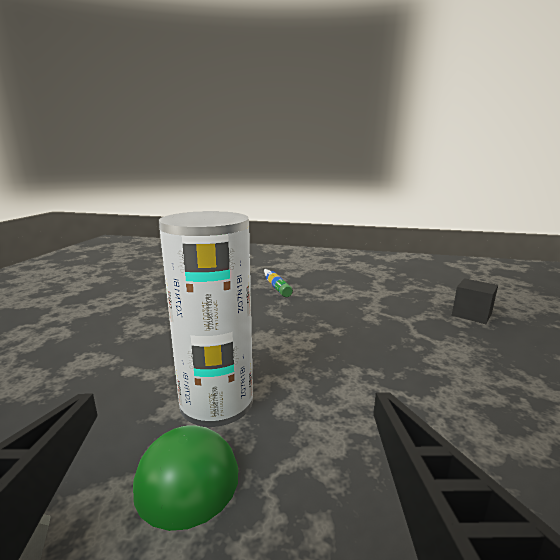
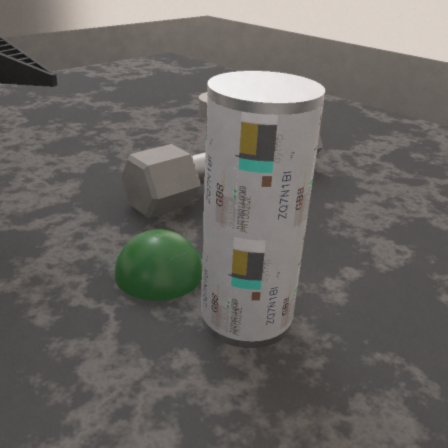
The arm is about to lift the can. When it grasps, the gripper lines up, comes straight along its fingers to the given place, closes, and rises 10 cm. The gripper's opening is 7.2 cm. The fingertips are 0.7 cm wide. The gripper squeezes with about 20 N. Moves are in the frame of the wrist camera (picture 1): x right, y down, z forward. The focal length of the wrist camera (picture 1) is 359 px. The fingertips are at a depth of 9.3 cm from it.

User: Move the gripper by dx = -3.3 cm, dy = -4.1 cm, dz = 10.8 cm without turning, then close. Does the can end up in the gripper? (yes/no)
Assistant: no
